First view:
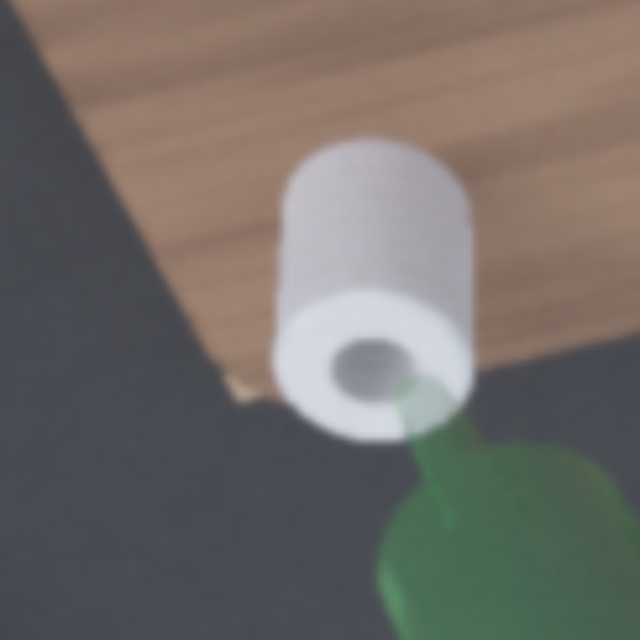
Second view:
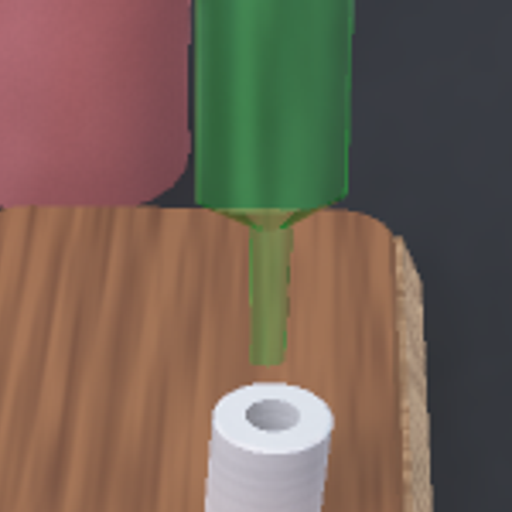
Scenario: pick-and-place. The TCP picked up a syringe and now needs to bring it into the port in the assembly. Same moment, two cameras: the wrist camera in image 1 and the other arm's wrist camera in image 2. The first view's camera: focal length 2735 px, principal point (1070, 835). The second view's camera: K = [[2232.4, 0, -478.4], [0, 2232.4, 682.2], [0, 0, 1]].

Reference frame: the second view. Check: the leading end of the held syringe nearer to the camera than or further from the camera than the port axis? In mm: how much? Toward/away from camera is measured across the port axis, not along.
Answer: Further, 3 mm
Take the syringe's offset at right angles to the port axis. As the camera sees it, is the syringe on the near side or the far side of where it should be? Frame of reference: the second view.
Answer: the far side
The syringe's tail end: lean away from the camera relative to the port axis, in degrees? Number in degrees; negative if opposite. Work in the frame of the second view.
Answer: 18
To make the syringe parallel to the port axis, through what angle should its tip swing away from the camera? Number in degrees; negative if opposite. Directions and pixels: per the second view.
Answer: 18
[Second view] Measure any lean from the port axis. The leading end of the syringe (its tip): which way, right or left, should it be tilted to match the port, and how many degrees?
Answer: Left, 5°
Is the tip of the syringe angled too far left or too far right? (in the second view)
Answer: Too far right
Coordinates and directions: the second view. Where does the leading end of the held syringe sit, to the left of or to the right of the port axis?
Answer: Left
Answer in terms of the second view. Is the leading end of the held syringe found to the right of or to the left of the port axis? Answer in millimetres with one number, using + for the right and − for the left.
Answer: -1
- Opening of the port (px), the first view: (374, 371)
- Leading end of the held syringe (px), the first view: (420, 397)
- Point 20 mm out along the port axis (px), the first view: (369, 599)
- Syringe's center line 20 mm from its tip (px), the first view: (518, 577)
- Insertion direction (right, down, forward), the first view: [-0.14, -0.77, 0.62]
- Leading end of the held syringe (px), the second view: (268, 361)
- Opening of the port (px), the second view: (272, 415)
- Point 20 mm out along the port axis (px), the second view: (290, 254)
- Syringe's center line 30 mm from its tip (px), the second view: (273, 72)
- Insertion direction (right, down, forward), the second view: [0.14, 0.72, 0.68]
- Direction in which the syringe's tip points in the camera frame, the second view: [0.12, 0.90, 0.41]
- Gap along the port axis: 5 mm
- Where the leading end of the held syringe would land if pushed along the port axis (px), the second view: (264, 395)
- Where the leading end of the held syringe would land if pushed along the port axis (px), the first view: (420, 348)
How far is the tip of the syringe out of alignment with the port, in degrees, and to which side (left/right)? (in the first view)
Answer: 16 degrees, left
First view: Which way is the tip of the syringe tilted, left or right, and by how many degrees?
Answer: Left, 16 degrees
